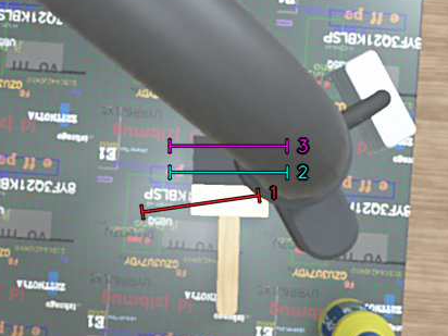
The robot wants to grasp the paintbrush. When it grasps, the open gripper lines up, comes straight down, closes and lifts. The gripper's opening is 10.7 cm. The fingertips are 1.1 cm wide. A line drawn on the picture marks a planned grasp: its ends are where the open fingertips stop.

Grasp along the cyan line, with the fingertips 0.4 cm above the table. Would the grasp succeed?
Yes
